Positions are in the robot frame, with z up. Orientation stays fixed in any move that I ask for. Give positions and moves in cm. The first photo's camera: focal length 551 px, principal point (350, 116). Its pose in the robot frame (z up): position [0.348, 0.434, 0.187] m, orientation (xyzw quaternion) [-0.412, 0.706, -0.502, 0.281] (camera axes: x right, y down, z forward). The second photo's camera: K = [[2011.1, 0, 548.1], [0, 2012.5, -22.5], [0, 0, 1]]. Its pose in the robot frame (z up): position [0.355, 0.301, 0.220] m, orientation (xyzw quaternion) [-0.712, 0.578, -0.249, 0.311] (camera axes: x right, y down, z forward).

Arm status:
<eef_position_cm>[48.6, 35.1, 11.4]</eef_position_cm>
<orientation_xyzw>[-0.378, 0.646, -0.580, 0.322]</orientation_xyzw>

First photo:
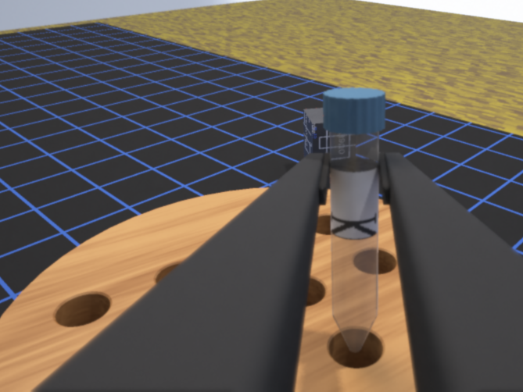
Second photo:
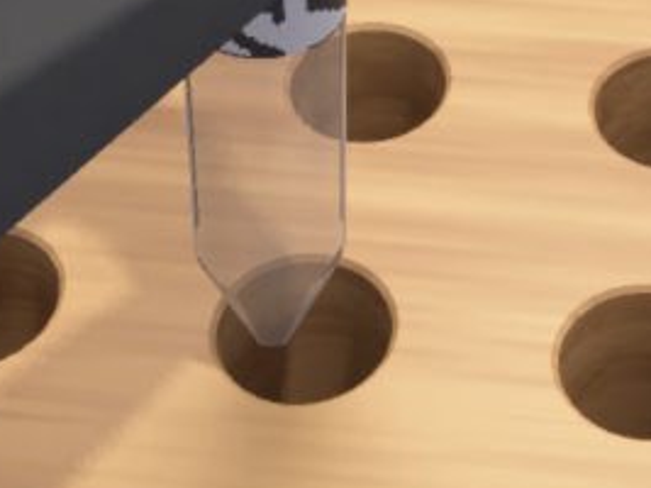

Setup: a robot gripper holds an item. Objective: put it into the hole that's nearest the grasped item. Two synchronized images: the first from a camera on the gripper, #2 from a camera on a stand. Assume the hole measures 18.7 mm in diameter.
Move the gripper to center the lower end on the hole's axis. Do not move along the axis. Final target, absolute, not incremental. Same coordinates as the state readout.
[48.9, 34.9, 11.4]
